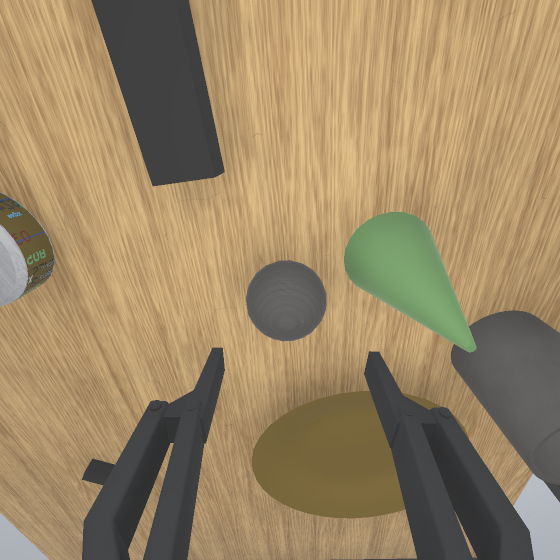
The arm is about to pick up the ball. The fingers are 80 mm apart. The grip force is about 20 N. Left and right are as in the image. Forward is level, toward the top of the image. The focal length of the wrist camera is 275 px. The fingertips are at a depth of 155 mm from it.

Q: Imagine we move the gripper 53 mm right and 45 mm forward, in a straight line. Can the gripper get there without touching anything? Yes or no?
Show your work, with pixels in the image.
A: Path of the gripper's tip: (295, 361) to (407, 291)
Height above the table: 88 mm to 88 mm
After 30 mm, a finger hits the cone at (429, 323).
Answer: No
